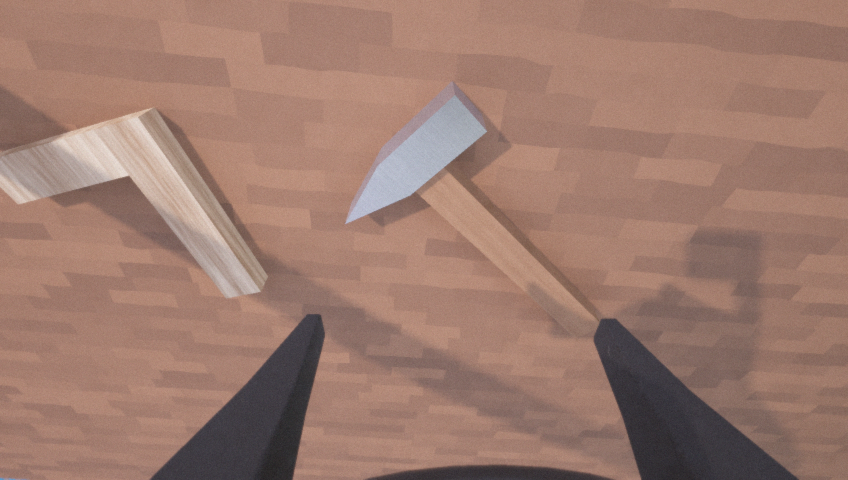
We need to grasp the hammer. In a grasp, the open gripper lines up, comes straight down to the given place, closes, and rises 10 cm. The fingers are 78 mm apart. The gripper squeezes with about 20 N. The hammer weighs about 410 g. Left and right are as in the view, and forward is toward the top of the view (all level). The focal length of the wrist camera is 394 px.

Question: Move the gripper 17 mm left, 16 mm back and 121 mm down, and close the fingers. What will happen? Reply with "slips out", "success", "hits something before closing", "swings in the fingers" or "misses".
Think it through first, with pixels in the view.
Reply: Open fingertips: (343, 174) and (484, 176)
Their height above the table: 21 mm
Way in: clear.
The fingers overlap it by 4 mm from their tips.
Width at the pads: 38 mm
Once gripped, the pads press on it about 10° from head-on.
Weight: about 410 g
Center of mass: (428, 166), 16 mm horizontally from the middle of where it's gripped
The pads can hold that.
Answer: success

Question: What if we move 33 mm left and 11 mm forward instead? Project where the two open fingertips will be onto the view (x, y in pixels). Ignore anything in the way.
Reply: (193, 294) and (483, 298)

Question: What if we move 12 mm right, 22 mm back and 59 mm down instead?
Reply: (386, 255) and (565, 257)

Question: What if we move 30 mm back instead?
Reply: (337, 385) and (573, 389)

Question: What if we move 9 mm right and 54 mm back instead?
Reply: (371, 422) and (584, 426)

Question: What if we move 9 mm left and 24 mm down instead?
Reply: (312, 268) and (546, 271)

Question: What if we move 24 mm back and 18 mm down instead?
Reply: (344, 330) and (562, 333)

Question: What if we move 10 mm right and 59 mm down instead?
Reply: (379, 211) and (572, 214)

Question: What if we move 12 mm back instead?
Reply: (329, 351) and (586, 355)
